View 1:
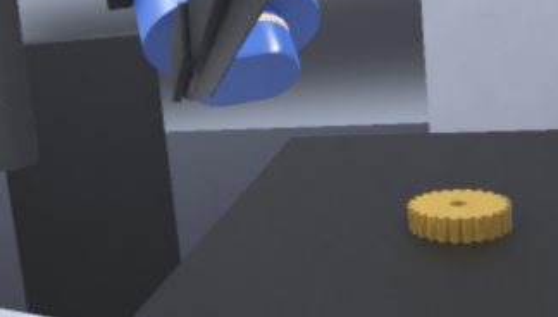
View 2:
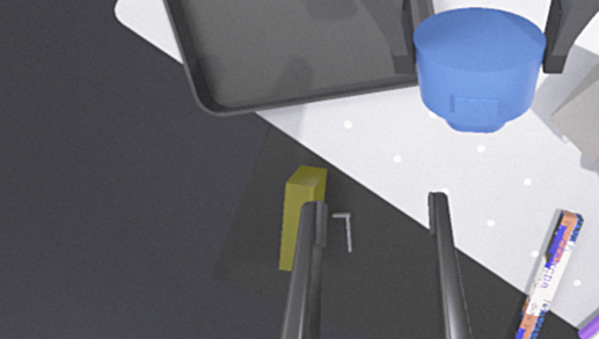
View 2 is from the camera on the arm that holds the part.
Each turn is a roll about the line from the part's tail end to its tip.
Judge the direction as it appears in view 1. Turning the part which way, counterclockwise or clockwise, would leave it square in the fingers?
clockwise
